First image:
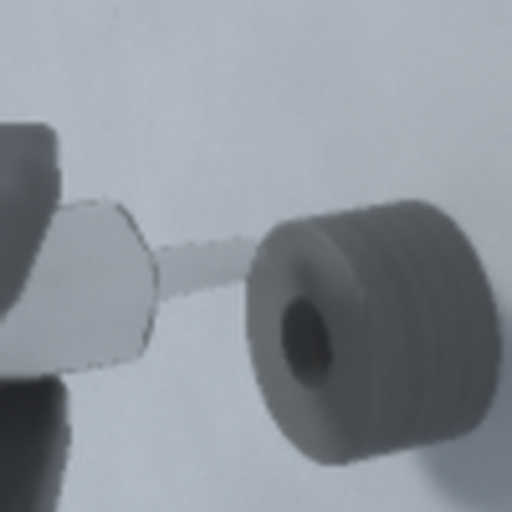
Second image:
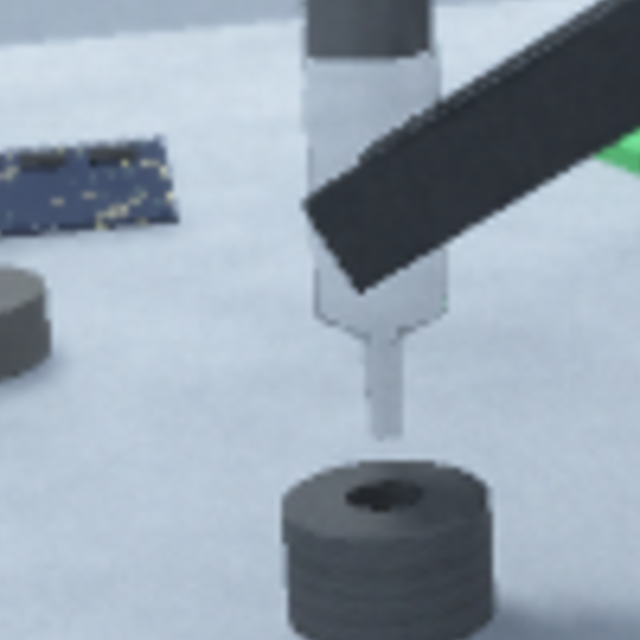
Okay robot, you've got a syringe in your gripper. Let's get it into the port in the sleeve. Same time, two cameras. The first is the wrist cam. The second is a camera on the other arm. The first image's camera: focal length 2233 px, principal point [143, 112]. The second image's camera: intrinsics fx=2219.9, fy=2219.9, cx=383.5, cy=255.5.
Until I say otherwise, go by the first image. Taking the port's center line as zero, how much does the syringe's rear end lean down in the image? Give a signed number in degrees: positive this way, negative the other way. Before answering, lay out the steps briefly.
Tip at [256, 257]
20 mm back along its center line: [51, 290]
If it were straight, that would be at [50, 295]
The difference has a component of 4.1 px up in the image
At about 12.02 px/mm, that's 4.1 / 12.02 = 0.3 mm
Its rear end leans asin(0.3 / 20) = 1° that way, so its tip points down in the image
Answer: -1
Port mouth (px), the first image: [306, 344]
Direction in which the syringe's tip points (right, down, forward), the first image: [0.88, -0.11, 0.47]
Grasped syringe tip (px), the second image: [386, 434]
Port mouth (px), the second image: [385, 495]
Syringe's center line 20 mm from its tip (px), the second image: [378, 255]
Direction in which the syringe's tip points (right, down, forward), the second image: [0.04, 0.97, 0.25]
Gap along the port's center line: 3.8 mm
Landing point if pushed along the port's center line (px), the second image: [388, 467]
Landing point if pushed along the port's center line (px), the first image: [293, 250]
